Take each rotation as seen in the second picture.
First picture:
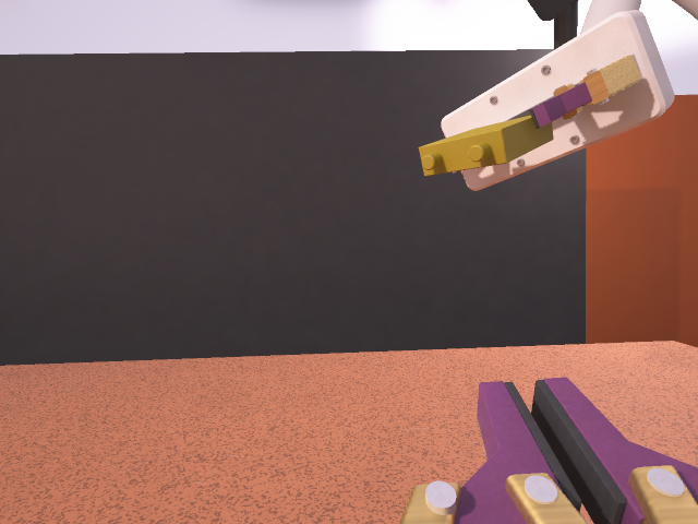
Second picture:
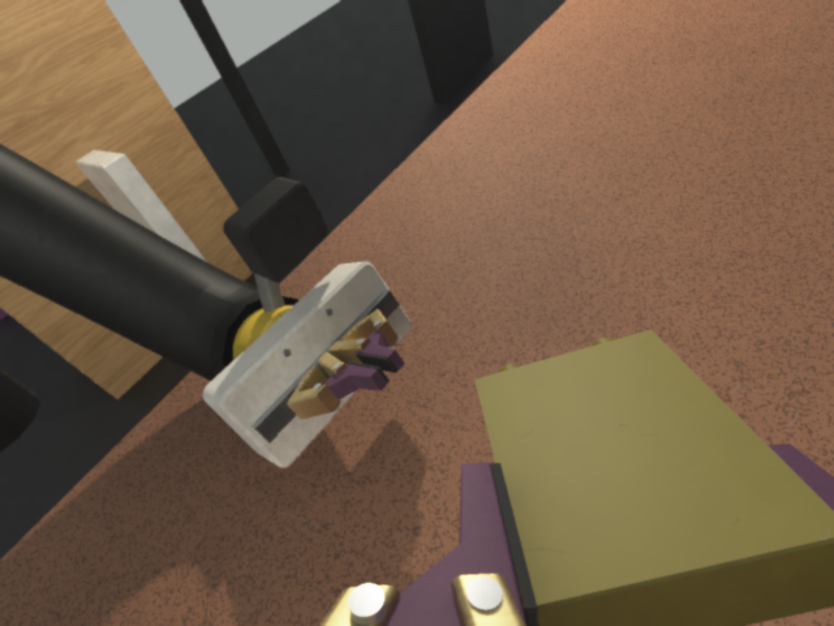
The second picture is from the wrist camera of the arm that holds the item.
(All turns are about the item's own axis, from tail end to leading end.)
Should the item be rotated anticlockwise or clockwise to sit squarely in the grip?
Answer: clockwise
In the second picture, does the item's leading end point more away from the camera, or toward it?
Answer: away
